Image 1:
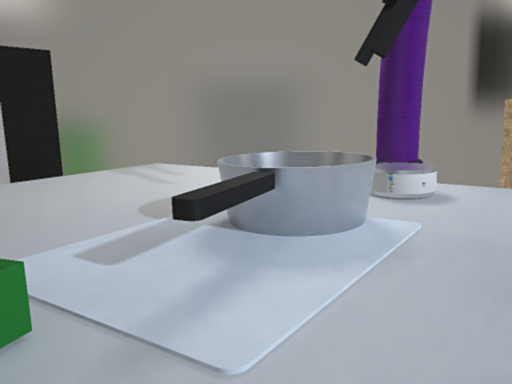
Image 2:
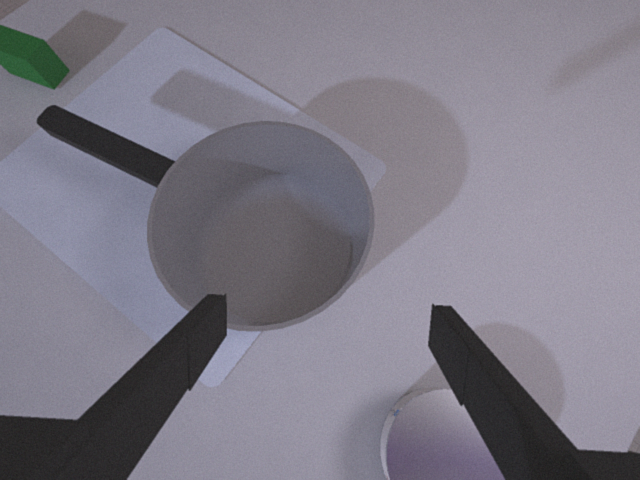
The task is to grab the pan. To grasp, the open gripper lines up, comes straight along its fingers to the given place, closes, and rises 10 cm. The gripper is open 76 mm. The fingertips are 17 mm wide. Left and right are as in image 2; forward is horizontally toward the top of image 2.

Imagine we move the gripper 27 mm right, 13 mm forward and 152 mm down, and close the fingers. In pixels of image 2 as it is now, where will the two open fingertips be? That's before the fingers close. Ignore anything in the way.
(312, 326) and (411, 331)

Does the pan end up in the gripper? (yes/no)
no
